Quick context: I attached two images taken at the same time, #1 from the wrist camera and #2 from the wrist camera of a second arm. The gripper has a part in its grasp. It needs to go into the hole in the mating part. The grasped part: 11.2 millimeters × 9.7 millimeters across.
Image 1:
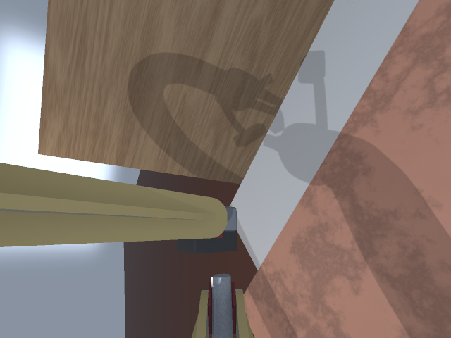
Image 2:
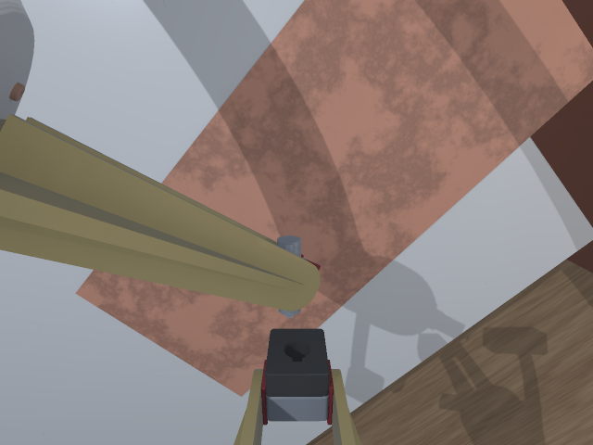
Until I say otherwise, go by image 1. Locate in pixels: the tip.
x=221, y=275
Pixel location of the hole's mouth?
x=206, y=250
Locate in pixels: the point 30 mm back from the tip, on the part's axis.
x=224, y=336
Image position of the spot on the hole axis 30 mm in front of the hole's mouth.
x=206, y=310
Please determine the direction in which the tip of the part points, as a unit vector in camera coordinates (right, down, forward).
[-0.04, -0.97, 0.23]
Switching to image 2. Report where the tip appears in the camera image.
x=289, y=309
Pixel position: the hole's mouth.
x=297, y=348
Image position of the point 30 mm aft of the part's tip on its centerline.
x=289, y=243
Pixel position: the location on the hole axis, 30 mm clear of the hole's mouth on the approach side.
x=296, y=284
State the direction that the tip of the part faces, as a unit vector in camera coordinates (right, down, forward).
[0.00, 0.96, 0.27]
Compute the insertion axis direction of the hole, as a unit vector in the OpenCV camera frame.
[0.00, 0.95, 0.30]
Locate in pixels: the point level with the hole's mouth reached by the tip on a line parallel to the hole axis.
x=290, y=336
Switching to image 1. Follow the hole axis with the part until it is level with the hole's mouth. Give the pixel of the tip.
x=221, y=250
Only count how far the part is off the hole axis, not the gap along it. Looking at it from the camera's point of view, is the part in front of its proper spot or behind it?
behind
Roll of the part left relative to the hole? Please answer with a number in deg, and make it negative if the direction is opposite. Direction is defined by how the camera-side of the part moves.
2.2
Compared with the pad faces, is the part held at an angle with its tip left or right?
left
